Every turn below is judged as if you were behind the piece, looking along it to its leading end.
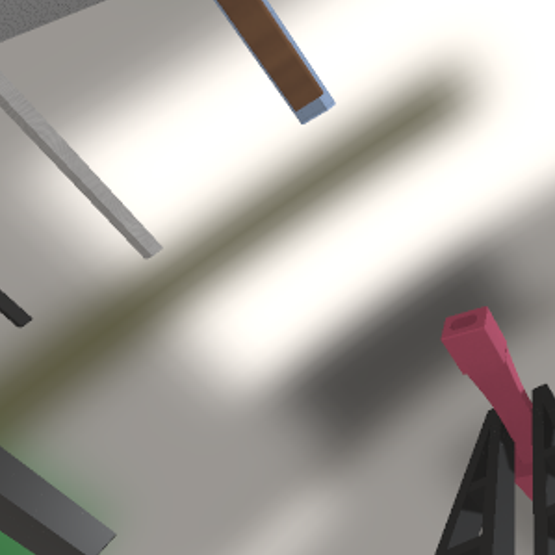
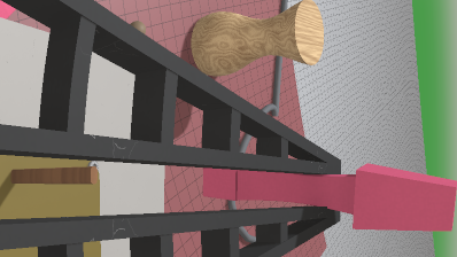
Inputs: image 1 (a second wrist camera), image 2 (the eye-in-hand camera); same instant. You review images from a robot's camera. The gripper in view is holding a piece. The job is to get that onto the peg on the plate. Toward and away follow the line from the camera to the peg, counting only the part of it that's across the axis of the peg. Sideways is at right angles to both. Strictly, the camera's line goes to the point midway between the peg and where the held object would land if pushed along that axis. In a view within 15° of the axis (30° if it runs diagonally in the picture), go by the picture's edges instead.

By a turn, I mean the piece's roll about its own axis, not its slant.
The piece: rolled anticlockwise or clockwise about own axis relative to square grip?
anticlockwise
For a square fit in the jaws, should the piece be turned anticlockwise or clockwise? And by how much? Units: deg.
clockwise, 10°
